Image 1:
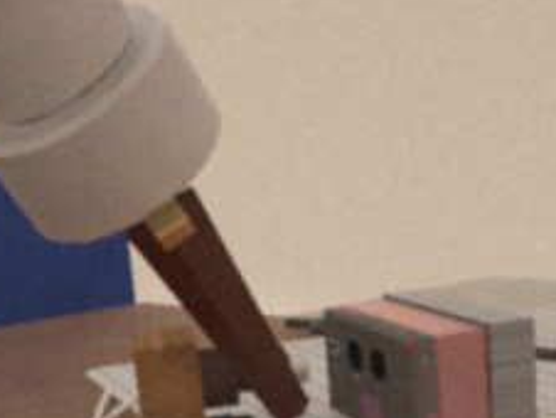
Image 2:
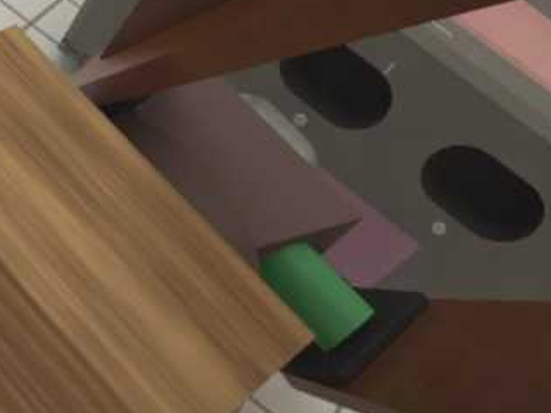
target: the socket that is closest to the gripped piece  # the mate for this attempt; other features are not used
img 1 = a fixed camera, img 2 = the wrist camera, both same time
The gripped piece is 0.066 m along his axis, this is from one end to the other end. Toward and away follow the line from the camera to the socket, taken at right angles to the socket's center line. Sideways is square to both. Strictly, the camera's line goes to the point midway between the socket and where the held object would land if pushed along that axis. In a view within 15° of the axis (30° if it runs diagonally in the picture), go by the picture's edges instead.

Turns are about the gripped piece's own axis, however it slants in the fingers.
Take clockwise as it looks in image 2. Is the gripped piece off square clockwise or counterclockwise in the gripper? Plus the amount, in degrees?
20° counterclockwise
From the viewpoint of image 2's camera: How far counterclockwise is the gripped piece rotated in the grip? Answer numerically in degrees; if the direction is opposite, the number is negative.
20
